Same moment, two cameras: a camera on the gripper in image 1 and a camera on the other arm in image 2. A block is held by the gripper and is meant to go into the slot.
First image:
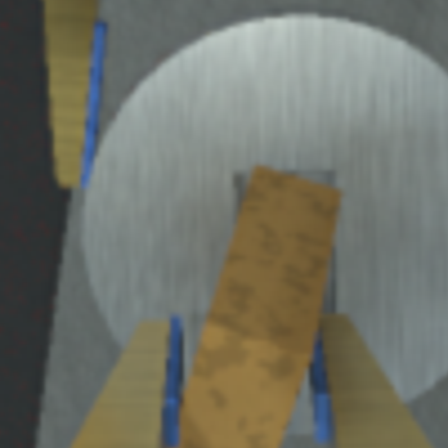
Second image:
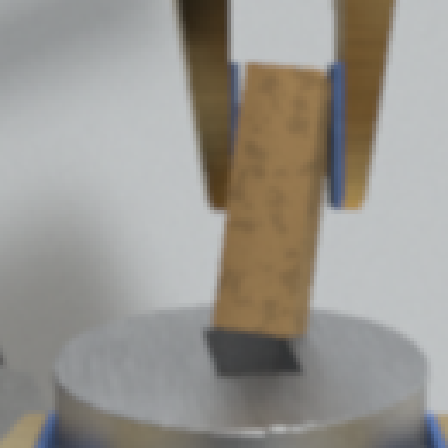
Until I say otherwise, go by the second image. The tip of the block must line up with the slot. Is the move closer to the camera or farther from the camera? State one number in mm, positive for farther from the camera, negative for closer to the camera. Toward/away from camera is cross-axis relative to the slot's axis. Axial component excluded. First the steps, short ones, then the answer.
The second image: tip at (261, 330), slot at (250, 349)
The first image: tip at (275, 248), slot at (285, 257)
Let g be the gap along the axis, d the offset away from the second image's camera, and s the offset to the right in the second image
s ≈ 1.7 mm
In the second image it looks 2.9 mm out along the axis: 0.95 g + 0.33 d = 2.9
In the first image it looks -1.5 mm out along the axis: 0.24 g + 0.92 d - 0.29 s = -1.5
Solving: g = 3.8 mm, d = -2.1 mm
Final answer: 2.1

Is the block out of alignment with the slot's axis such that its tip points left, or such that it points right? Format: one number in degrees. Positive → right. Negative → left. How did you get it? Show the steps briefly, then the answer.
Tip at (261, 330)
30 mm back along its center line: (286, 138)
If it were straight, that would be at (261, 137)
The difference has a component of 25.4 px right
At about 6.6 px/mm, that's 25.4 / 6.6 = 3.8 mm
Its rear end leans asin(3.8 / 30) = 7° that way, so its tip points left
Final answer: -7

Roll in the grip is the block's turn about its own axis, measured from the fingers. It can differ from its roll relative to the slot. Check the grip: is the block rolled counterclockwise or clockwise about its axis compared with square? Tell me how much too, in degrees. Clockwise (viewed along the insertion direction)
Clockwise, 17°

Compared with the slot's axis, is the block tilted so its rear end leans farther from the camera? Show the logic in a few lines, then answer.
If it were straight, the block would be seen about 72° from end-on
It's seen about 88° from end-on
Its rear end leans 88 - 72 = 16° farther from the camera, so its tip points closer to the camera
Final answer: Yes

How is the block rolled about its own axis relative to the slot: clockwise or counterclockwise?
Clockwise
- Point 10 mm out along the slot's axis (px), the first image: (289, 276)
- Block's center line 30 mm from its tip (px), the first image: (243, 374)
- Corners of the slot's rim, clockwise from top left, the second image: (201, 328), (279, 325), (304, 373), (217, 377)
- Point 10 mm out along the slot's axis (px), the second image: (250, 288)
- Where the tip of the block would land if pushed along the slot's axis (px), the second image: (261, 354)
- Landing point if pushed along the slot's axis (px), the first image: (274, 241)

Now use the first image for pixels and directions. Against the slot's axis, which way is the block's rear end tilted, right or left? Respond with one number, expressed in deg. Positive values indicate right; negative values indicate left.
-9

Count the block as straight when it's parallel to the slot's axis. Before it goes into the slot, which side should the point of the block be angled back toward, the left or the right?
It should be angled back toward the left.
